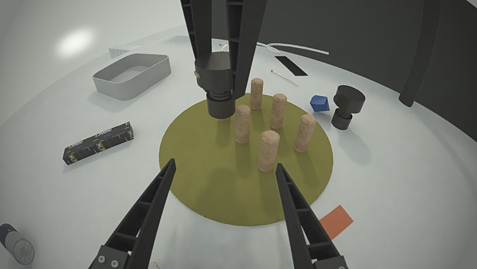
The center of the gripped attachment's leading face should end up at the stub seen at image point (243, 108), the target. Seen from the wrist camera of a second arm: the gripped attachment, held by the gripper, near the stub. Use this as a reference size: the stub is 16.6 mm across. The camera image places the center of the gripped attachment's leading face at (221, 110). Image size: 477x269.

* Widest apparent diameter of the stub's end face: 12 px
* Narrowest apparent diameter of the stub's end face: 7 px
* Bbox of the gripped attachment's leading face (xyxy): [208, 102, 235, 119]
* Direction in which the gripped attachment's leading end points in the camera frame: [-0.01, 0.70, 0.71]
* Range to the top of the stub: 19.2 cm
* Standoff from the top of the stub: 0.7 mm
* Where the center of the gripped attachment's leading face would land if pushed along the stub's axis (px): (221, 110)
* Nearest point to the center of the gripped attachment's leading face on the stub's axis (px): (243, 107)
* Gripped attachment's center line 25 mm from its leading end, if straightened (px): (220, 88)
